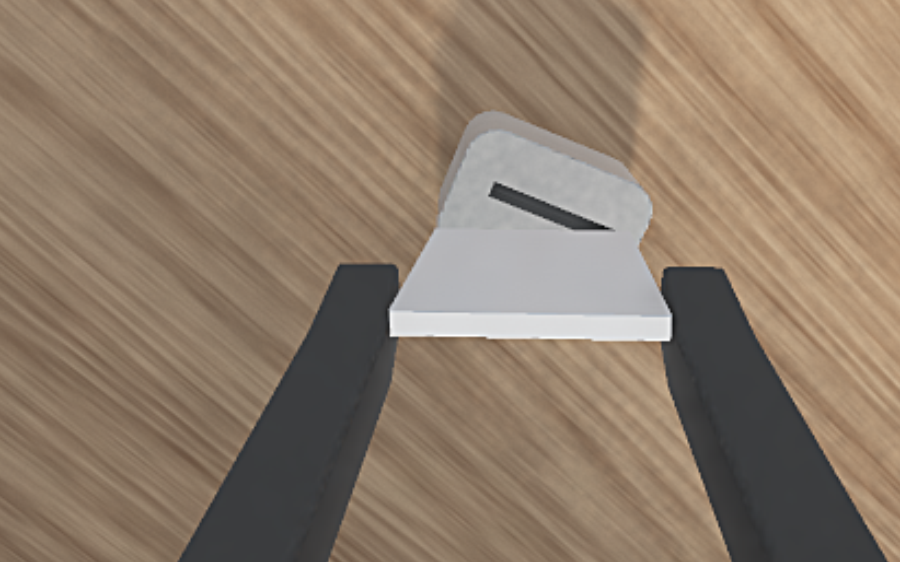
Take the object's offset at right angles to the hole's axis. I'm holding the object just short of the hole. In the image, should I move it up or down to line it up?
down

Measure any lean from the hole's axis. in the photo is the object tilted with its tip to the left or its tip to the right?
right

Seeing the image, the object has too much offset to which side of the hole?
The left

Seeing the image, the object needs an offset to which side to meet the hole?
The right

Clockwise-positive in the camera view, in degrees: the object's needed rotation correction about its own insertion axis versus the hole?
22°

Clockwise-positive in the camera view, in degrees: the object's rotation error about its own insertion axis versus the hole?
-22°

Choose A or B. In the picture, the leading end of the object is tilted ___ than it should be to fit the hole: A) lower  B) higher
A

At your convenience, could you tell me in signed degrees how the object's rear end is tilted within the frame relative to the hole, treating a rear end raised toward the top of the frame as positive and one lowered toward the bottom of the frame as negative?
+5°

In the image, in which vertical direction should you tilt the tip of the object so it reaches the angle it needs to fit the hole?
Up
